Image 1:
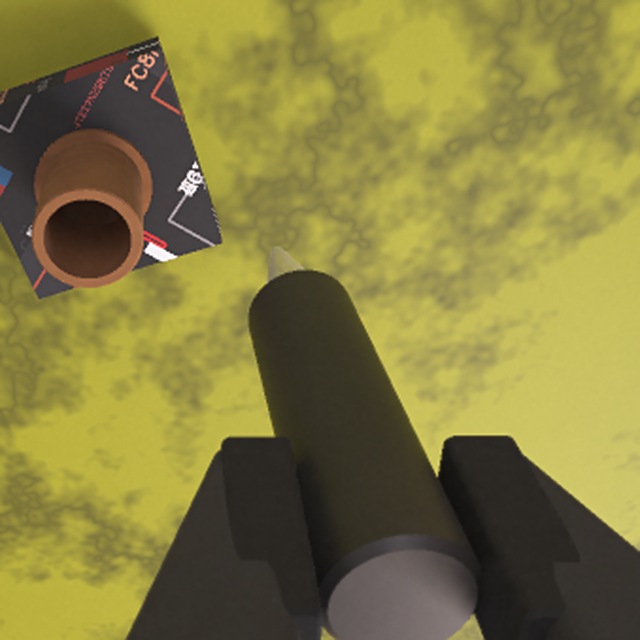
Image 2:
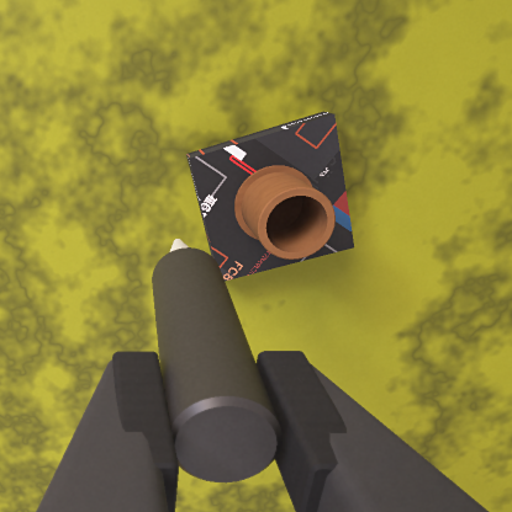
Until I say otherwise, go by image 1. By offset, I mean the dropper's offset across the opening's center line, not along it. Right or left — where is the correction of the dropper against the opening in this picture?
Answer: Left
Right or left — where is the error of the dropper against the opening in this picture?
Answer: Right
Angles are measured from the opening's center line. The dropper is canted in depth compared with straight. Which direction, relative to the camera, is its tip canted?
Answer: Away from the camera
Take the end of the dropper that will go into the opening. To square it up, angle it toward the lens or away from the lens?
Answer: Toward the lens
